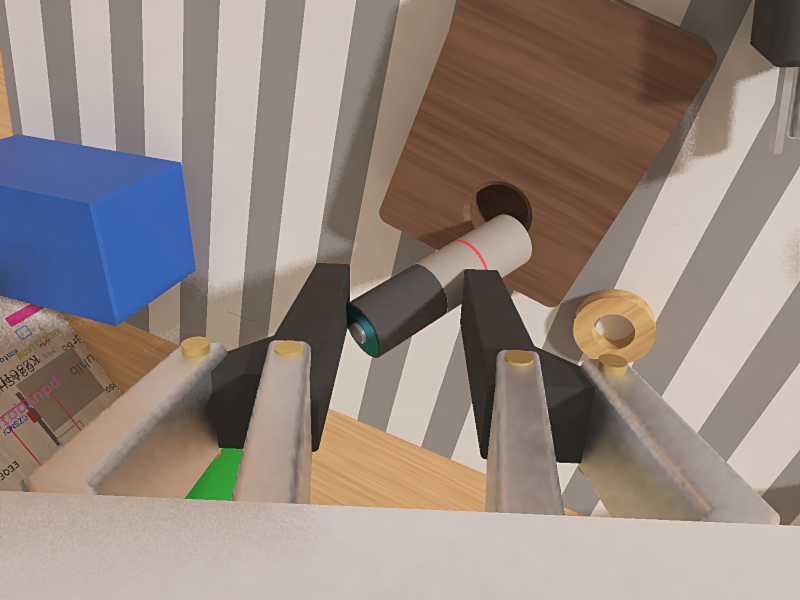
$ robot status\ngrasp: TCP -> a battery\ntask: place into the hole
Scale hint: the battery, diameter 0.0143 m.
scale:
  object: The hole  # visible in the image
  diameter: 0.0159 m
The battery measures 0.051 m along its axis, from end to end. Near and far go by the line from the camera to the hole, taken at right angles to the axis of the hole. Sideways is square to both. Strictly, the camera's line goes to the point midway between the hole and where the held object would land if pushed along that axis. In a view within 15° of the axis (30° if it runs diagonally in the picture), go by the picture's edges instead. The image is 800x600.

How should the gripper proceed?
Swing the battery's tail end 25° right and 23° to the near side, pivoting on its tip. Move the battery 6.4 mm left and 2.0 mm to the near side. Then guide it straight in.
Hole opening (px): [497, 214]
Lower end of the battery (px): [511, 239]
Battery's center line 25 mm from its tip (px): [442, 281]
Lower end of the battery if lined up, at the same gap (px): [493, 221]
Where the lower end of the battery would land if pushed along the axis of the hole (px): [515, 231]
